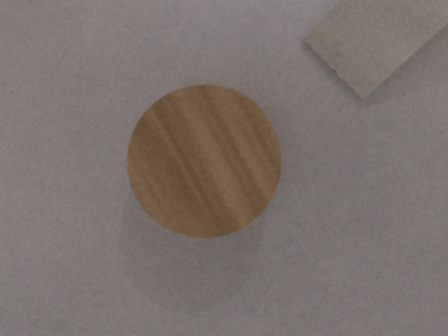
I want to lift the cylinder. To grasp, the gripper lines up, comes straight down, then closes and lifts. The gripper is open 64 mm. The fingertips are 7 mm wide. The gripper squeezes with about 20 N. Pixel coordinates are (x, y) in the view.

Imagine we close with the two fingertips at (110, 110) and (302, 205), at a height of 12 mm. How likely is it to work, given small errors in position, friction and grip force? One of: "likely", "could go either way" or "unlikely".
likely
